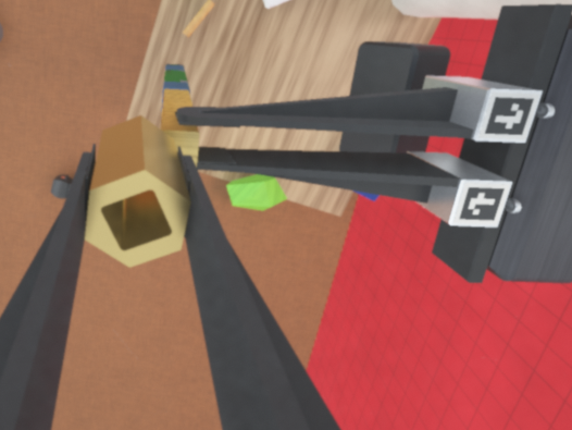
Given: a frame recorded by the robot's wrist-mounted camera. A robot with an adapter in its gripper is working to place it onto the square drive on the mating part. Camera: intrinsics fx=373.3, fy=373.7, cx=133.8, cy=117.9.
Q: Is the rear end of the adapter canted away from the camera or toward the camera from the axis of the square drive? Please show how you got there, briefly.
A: If it were straight, the adapter would be seen about 21° from end-on
It's seen about 25° from end-on
Its rear end leans 25 - 21 = 4° away from the camera, so its leading end points toward the camera
Answer: Away
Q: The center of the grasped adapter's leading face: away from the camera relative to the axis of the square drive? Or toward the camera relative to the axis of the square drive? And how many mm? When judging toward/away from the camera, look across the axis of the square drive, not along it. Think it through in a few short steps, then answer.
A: Leading end at [135, 152], square drive at [178, 149]
Gap along the axis ≈ 1.8 mm
Pushed straight on, it lands at [135, 151]
Its miss has a component of 6.3 px away from the camera
Scale that way ≈ 2.89 px/mm
Offset = 6.3 / 2.89 = 2.2 mm
Answer: Away, 2.2 mm
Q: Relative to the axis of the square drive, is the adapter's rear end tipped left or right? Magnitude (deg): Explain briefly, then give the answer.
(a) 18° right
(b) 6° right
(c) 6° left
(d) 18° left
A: Leading end at [135, 152]
30 mm back along its center line: [136, 203]
If it were straight, that would be at [124, 195]
The difference has a component of 12.9 px right
At about 4.03 px/mm, that's 12.9 / 4.03 = 3.2 mm
Its rear end leans asin(3.2 / 30) = 6° that way, so its leading end points left
Answer: b
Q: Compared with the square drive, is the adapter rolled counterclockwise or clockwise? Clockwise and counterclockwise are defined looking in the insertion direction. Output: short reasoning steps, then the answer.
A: Across its leading end, its midline runs from [100, 166] to [171, 139]
Matched to the square drive, that would run from [97, 151] to [173, 154]
So it's rolled about 25° counterclockwise
Answer: Counterclockwise
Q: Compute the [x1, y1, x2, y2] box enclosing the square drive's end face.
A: [157, 129, 199, 169]
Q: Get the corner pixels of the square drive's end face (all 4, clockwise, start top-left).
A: [160, 129], [199, 132], [196, 169], [157, 166]
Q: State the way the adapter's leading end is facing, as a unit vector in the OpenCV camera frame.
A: [-0.01, -0.33, 0.94]
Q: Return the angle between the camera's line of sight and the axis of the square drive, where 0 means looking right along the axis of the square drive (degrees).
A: 20°
